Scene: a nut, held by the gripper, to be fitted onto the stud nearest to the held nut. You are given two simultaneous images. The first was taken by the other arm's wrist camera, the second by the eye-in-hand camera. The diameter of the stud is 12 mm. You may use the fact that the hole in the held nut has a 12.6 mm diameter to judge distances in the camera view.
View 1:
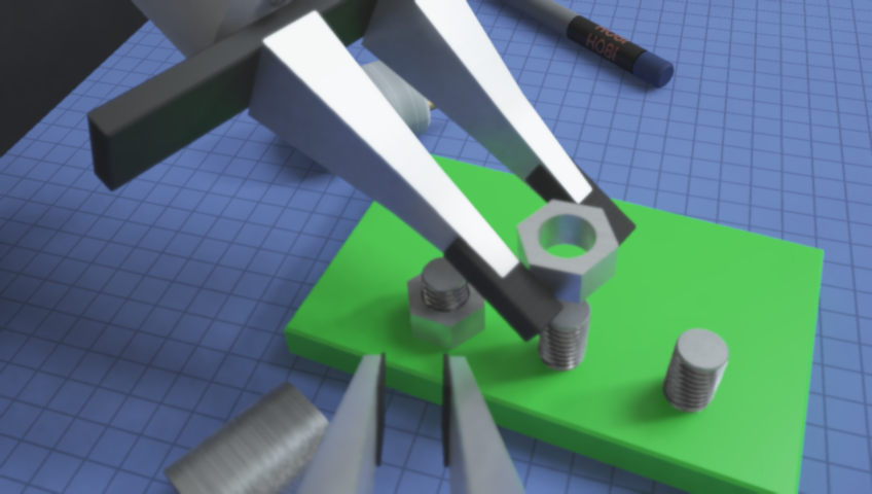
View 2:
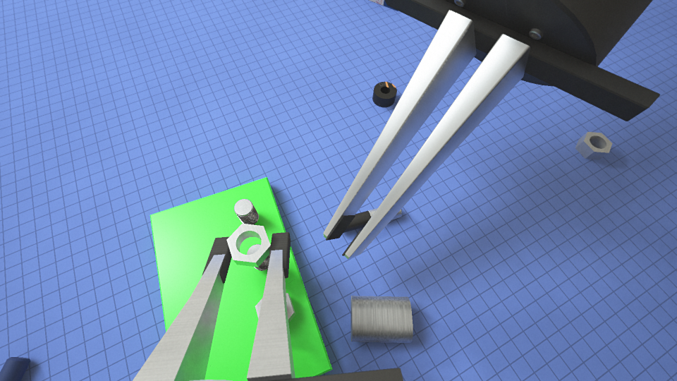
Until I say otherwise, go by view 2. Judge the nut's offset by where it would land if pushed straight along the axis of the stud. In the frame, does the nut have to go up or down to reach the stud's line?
It has to go up in the frame.
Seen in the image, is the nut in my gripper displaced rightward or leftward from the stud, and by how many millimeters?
Rightward, 1 mm
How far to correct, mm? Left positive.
1 mm
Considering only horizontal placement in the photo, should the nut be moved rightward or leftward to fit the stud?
It should be moved leftward.
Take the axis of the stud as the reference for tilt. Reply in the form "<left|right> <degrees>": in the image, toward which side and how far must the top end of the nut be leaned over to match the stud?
left 4
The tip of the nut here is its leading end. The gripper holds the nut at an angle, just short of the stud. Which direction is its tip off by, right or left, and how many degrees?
Left, 4 degrees
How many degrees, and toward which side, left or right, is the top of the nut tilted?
4 degrees, right
